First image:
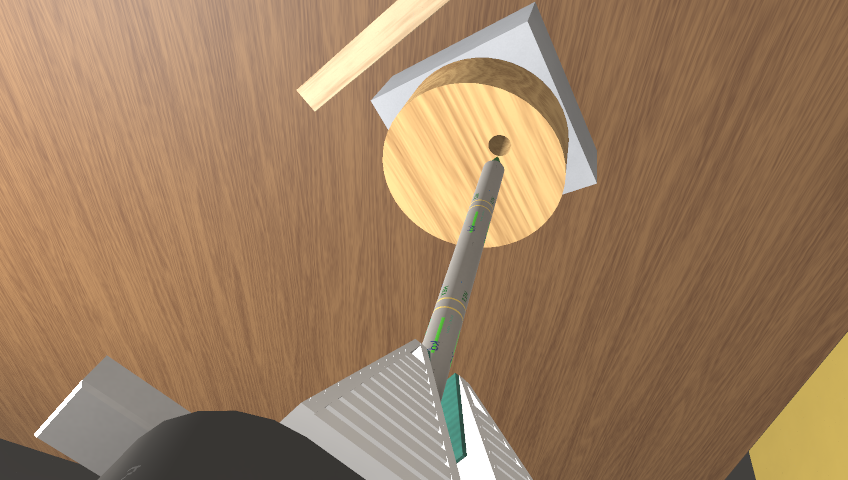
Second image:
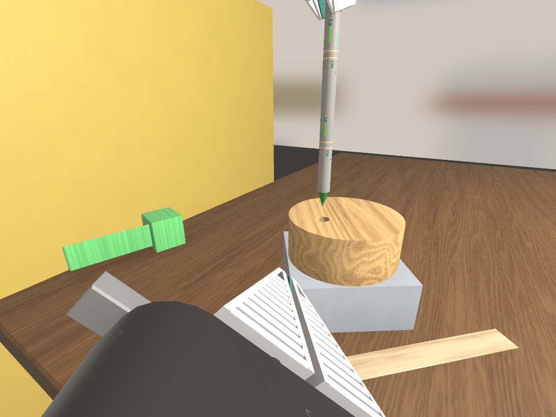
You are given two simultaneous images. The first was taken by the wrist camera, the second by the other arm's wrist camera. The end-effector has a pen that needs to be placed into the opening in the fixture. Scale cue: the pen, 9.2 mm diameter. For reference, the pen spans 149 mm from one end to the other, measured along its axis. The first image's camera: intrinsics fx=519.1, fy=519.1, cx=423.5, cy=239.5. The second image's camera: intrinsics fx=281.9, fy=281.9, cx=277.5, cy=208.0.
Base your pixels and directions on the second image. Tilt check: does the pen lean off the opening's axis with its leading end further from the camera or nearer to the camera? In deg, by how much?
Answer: 0°
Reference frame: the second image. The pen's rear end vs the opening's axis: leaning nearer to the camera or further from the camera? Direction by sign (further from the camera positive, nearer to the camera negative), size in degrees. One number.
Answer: 0
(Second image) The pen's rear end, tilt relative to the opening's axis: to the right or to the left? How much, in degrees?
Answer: 0°
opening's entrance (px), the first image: x=499, y=145
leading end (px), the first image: x=497, y=157
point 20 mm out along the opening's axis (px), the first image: x=493, y=166
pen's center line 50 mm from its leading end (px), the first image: x=478, y=218
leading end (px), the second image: x=322, y=205
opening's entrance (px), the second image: x=322, y=219
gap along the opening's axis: 11 mm
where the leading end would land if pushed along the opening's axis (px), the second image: x=321, y=218
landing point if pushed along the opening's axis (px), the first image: x=500, y=146
